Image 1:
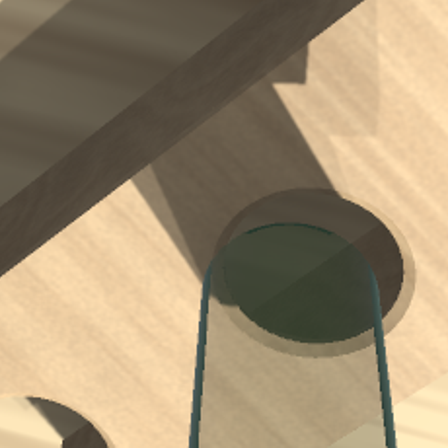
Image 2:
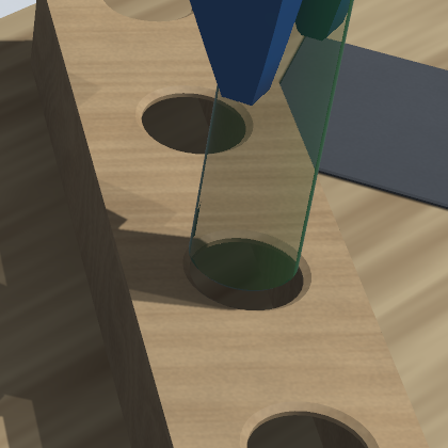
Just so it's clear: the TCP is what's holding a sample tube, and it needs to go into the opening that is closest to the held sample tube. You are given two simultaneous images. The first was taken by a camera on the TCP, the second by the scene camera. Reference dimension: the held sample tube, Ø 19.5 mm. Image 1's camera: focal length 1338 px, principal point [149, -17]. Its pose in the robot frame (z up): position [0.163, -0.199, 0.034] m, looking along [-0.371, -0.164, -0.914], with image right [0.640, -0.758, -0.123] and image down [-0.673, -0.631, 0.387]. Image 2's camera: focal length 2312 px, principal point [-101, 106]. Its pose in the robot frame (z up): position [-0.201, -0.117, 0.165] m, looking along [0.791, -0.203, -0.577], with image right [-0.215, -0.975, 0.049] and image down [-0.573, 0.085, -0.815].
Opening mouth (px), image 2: [247, 269]
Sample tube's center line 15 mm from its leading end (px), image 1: [291, 381]
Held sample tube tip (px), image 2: [242, 260]
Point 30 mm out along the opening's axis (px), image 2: [270, 133]

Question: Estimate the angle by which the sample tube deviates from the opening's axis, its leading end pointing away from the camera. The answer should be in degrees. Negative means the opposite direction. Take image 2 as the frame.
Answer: -2

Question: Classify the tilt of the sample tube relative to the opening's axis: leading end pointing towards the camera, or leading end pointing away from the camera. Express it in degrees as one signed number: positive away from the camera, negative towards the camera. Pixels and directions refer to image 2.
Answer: -2
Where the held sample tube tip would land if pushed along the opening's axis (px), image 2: [239, 276]
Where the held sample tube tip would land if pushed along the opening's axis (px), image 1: [290, 273]

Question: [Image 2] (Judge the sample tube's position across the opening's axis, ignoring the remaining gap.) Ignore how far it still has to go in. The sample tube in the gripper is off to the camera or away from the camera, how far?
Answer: To the camera, 2.3 mm.

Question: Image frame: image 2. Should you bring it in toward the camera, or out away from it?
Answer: Out away from it
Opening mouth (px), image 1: [312, 275]
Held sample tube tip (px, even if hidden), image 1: [289, 292]

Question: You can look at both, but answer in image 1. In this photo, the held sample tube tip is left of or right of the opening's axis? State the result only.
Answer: Left

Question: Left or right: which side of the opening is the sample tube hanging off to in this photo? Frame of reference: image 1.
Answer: left
